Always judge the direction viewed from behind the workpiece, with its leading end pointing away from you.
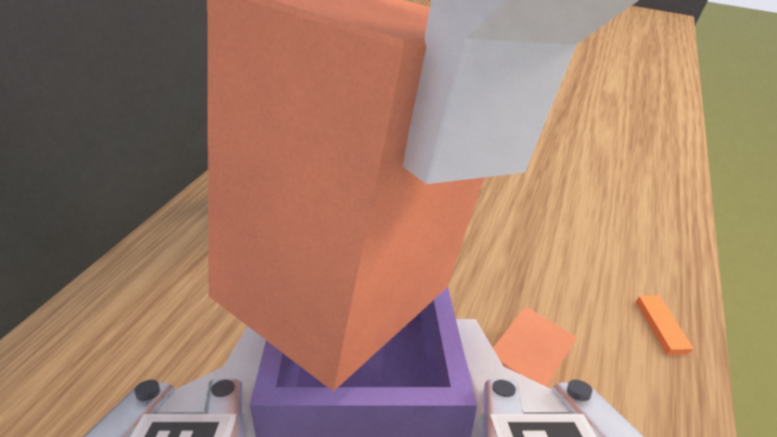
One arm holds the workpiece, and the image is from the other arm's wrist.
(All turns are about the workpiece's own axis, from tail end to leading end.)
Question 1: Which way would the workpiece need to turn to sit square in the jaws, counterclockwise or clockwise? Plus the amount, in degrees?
clockwise, 26°

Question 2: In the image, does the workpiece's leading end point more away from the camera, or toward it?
away
